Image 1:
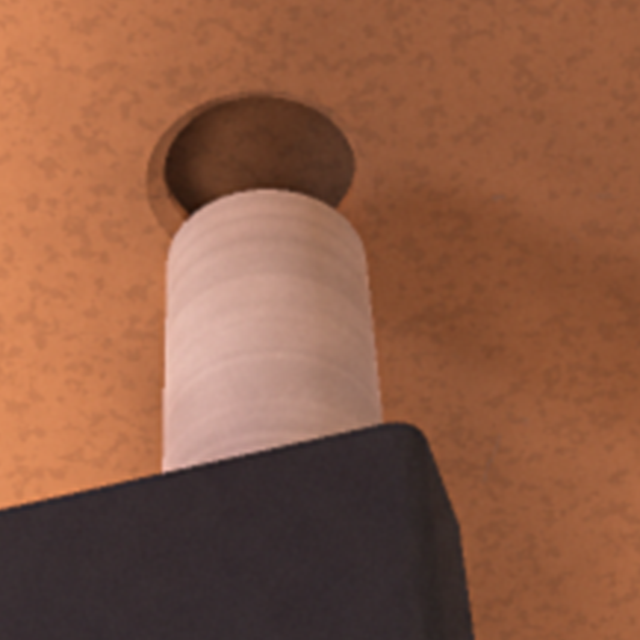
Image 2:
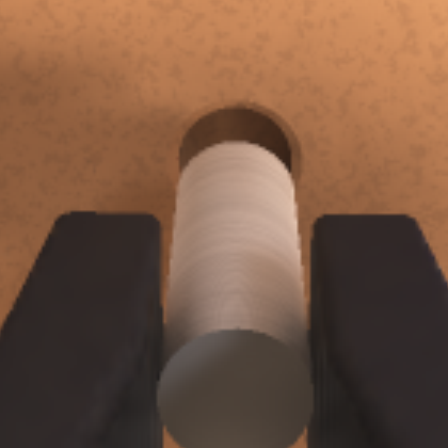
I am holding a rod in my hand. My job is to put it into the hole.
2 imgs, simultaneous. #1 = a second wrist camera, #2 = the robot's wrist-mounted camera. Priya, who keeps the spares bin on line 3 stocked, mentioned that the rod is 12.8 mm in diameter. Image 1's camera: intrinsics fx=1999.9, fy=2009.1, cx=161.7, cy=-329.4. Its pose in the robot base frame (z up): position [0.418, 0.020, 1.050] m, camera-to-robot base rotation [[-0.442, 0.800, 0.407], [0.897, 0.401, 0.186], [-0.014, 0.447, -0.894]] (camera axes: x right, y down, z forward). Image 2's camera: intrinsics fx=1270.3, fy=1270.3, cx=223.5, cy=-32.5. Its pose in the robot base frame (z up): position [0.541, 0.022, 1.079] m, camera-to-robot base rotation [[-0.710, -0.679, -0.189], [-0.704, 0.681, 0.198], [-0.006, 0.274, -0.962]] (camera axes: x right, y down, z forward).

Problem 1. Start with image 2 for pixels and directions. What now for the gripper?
It's lined up and straight, so guide it straight in.
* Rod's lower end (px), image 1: (266, 267)
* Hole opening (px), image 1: (260, 182)
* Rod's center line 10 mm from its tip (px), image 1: (271, 388)
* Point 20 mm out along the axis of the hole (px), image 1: (270, 413)
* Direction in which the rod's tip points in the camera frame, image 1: [0.02, -0.45, 0.89]
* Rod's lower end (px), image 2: (235, 196)
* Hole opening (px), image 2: (235, 163)
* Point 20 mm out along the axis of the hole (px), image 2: (235, 247)
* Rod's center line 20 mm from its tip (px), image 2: (235, 290)
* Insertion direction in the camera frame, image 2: [0.01, -0.27, 0.96]
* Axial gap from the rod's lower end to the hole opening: 8.1 mm
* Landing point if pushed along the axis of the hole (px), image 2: (235, 164)
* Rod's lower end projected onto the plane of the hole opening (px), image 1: (262, 181)
